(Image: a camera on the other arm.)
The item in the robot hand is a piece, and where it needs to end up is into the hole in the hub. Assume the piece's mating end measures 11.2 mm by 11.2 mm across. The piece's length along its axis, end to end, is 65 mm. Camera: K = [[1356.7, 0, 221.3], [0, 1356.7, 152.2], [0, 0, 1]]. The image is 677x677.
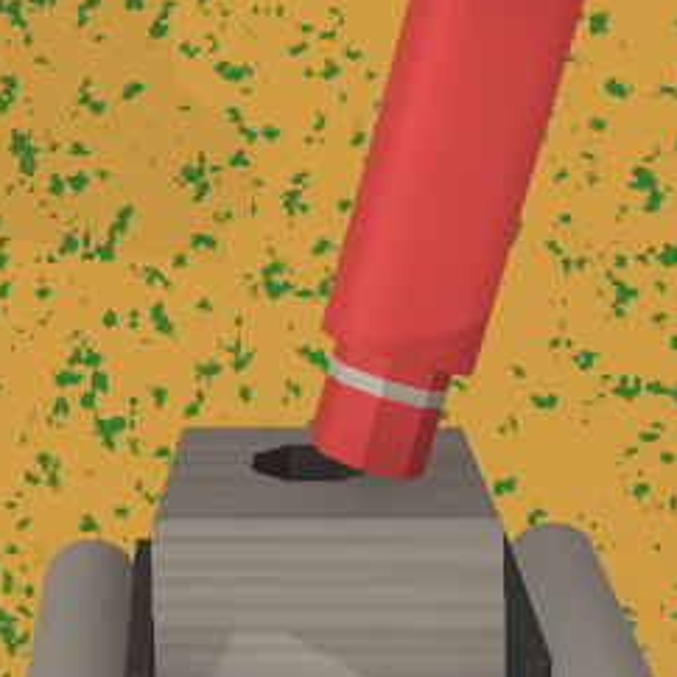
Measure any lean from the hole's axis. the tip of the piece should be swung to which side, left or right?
right
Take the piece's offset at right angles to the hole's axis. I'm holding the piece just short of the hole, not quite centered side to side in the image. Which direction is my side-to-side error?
Rightward.
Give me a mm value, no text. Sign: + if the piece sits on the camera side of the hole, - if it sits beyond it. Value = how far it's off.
5
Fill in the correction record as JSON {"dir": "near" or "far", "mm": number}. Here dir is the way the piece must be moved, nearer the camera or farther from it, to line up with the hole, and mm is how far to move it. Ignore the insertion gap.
{"dir": "far", "mm": 5}
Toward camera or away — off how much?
5 mm toward the camera.
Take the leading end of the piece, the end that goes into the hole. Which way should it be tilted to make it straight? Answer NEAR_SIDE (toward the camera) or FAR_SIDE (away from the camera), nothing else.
FAR_SIDE
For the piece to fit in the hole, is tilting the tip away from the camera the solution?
Yes
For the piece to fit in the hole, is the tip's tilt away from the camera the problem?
No
